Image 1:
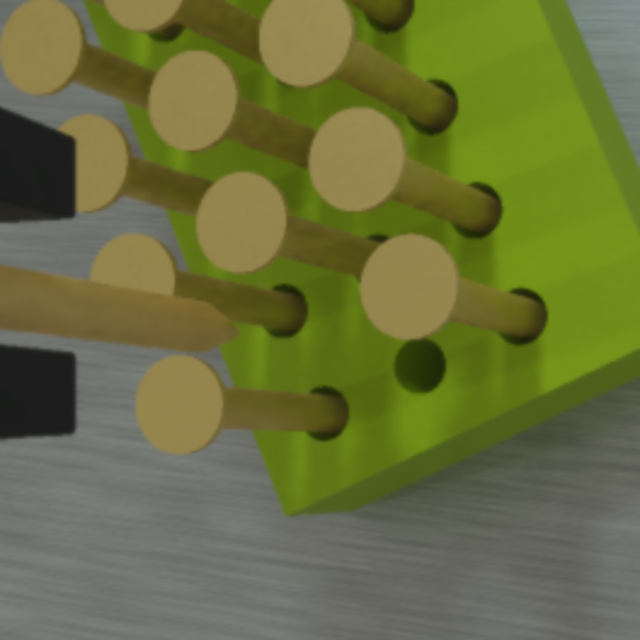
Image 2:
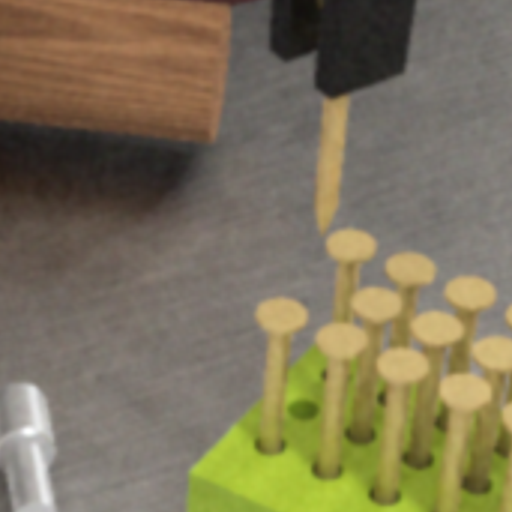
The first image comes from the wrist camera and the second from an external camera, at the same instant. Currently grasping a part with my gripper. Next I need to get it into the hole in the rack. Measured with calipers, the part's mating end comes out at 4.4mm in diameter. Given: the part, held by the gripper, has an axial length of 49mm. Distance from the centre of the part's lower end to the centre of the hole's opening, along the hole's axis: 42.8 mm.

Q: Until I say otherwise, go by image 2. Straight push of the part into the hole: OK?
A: Yes. It's lined up and straight, so guide it straight in.
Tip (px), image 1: (237, 333)
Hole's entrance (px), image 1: (419, 366)
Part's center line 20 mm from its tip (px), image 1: (108, 313)
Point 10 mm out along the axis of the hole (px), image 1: (384, 361)
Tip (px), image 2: (322, 234)
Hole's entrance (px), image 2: (303, 410)
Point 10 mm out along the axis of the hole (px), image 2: (307, 370)
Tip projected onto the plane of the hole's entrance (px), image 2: (304, 411)
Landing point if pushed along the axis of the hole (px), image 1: (421, 361)
